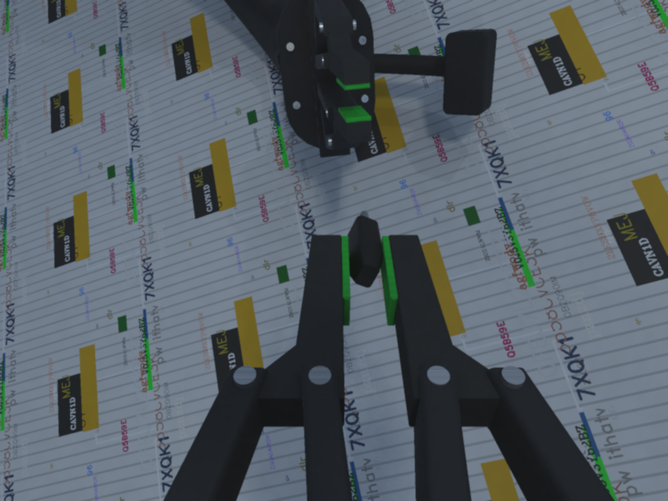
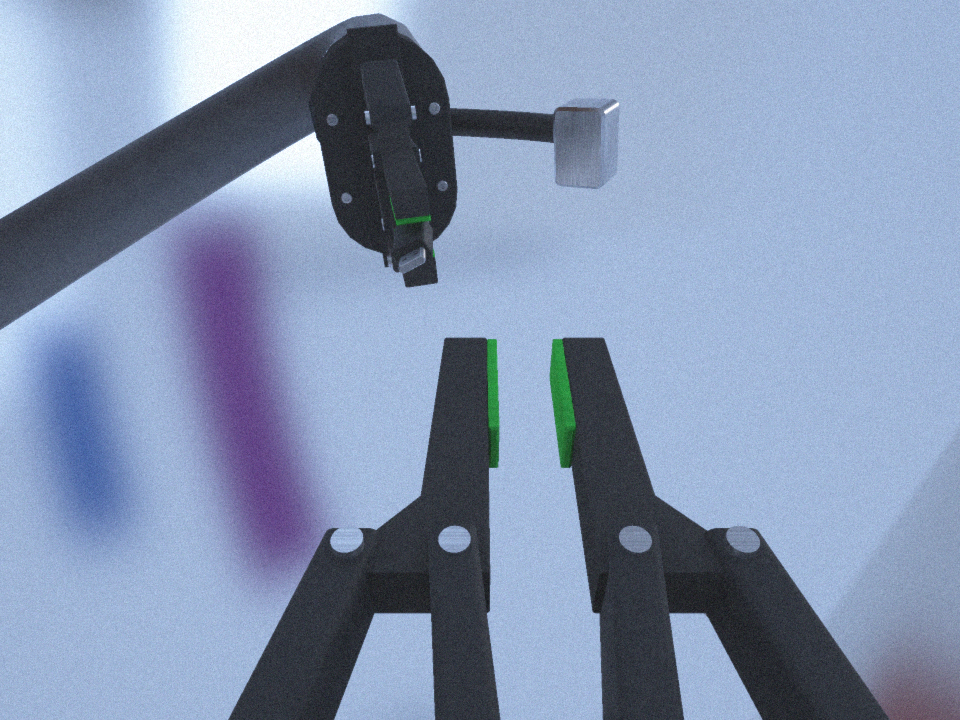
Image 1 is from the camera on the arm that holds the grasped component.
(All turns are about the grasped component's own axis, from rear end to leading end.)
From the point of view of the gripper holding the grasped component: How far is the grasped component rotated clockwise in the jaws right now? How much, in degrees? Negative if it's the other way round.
23.4
